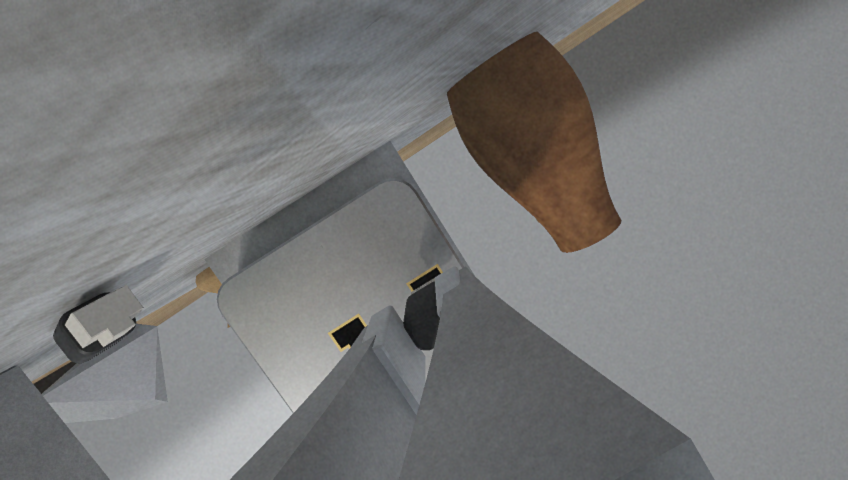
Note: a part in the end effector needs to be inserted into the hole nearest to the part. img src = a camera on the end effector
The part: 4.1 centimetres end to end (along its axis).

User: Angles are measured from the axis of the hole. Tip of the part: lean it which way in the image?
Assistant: Left

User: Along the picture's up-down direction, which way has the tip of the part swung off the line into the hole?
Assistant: Upward

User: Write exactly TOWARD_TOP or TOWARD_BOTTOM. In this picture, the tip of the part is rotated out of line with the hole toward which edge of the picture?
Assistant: TOWARD_TOP

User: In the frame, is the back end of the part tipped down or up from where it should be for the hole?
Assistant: down
